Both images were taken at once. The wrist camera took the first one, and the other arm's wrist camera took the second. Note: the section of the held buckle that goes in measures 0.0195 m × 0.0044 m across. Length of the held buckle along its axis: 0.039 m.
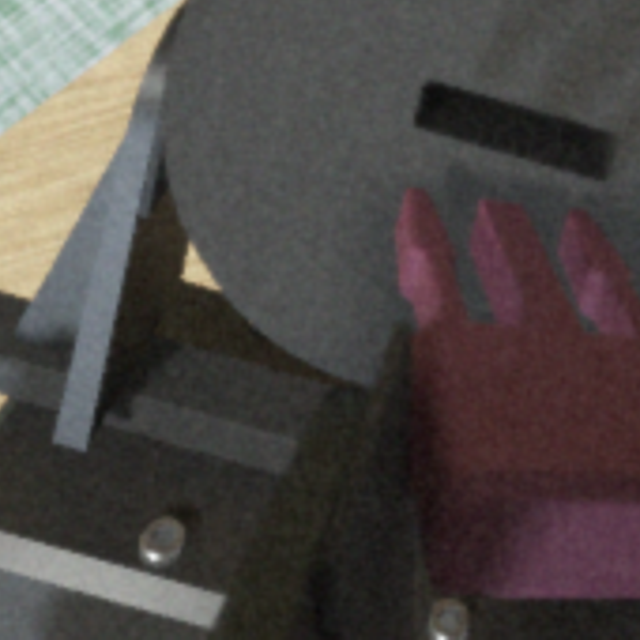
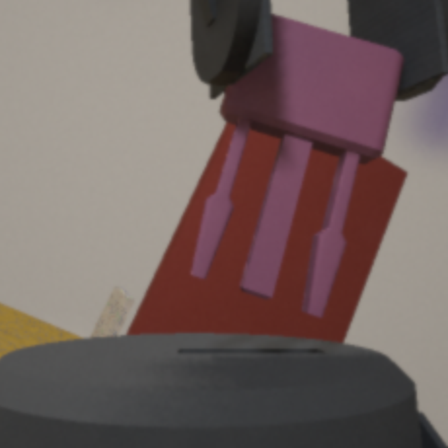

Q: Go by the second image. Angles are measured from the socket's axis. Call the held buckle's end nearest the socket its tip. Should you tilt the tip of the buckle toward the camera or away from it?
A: away

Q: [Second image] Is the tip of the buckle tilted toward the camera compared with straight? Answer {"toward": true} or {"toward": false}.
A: {"toward": true}

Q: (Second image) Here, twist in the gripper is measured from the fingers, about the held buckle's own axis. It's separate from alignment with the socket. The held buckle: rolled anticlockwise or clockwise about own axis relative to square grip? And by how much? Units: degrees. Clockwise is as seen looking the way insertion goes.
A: 16° clockwise
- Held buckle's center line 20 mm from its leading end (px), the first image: (550, 354)
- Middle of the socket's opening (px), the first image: (516, 130)
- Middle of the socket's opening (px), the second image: (250, 351)
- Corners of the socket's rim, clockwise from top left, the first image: (425, 77), (621, 134), (607, 183), (410, 126)

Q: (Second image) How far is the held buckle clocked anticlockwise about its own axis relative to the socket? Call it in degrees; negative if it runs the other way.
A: 1
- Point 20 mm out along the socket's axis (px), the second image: (246, 204)
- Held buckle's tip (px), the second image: (254, 295)
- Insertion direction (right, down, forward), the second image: [0.00, 0.96, -0.29]
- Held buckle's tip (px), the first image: (494, 221)
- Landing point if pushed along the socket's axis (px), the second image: (256, 357)
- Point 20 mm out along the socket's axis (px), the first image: (500, 217)
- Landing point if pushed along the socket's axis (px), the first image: (500, 188)

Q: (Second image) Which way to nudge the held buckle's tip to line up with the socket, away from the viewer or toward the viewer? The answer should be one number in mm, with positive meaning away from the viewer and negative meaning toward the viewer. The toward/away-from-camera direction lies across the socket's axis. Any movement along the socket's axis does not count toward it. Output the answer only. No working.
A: 6

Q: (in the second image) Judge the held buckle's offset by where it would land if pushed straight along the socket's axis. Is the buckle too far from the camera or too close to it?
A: Too close to the camera, by 6 mm.

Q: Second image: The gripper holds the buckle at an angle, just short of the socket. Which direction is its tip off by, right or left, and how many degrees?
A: Left, 17 degrees
